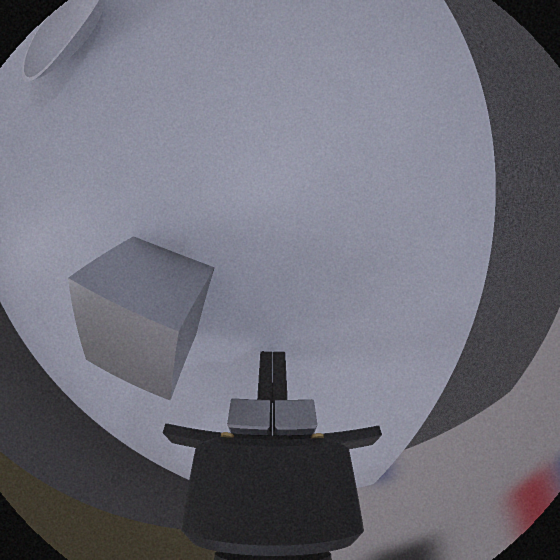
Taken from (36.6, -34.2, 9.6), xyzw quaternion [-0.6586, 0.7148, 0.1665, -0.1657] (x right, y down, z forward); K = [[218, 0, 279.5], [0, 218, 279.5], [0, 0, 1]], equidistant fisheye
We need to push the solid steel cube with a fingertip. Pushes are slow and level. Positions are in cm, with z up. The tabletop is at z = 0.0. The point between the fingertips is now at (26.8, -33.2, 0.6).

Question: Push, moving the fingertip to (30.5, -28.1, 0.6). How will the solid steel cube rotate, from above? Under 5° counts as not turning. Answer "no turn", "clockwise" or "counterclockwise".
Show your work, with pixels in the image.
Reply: The push goes from (272, 358) to (173, 313).
In the image, it goes mostly left.
The center of mass is at (144, 314). Projected to the push's height, it's at (159, 295).
The push's line passes below the center of mass.
Pushing left, below the center of mass, turns it clockwise.
Answer: clockwise

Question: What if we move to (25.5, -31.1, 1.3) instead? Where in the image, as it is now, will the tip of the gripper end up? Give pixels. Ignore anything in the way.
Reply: (241, 380)

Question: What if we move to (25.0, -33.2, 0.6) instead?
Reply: (276, 376)
